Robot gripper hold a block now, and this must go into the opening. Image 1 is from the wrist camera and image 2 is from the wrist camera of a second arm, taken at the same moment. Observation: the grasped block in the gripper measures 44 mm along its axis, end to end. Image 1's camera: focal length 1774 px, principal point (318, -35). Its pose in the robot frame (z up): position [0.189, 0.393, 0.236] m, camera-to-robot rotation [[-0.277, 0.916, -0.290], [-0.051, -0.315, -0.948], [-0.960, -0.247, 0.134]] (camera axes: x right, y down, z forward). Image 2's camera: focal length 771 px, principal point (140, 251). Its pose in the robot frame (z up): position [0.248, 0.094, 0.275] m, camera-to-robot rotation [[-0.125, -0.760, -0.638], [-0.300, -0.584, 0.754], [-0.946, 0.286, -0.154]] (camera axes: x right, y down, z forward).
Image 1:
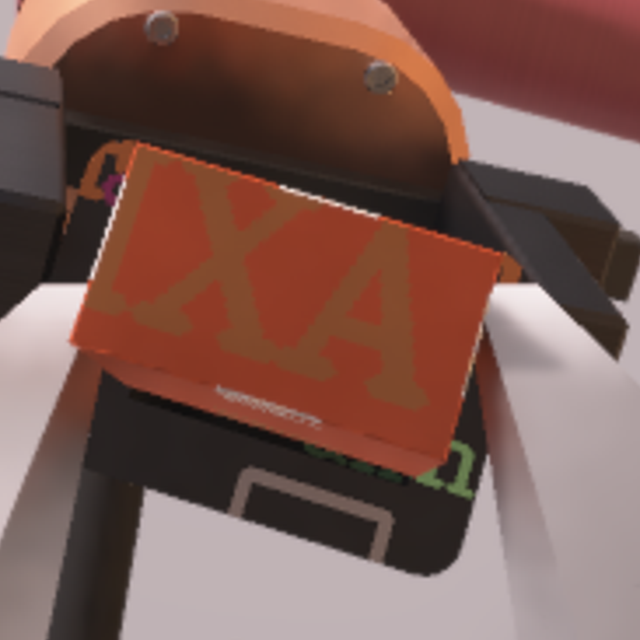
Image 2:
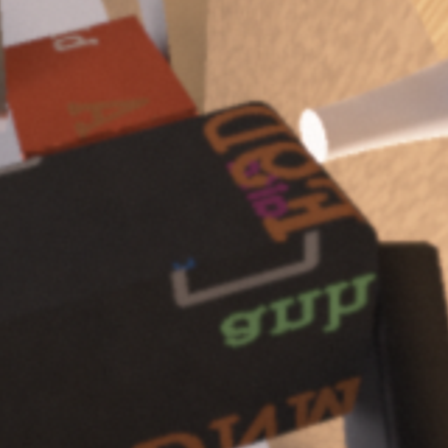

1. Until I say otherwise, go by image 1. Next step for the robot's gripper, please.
Move the block 1 mm left. Then slide it straight in.
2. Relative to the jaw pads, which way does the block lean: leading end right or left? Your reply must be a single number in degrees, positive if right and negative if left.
0
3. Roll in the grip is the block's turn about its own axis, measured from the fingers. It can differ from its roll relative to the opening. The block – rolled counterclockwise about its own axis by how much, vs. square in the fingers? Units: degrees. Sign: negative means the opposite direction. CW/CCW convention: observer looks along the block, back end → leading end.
-17
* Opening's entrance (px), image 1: (291, 361)
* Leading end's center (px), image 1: (294, 350)
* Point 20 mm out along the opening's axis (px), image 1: (288, 344)
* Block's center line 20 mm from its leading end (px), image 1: (291, 329)
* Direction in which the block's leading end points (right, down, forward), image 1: [0.00, 0.30, 0.95]
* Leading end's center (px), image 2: (118, 171)
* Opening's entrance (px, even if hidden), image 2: (139, 230)
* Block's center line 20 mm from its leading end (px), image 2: (95, 118)
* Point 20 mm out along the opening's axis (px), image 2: (111, 166)
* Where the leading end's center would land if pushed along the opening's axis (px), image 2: (143, 228)
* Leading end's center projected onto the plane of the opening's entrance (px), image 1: (296, 365)
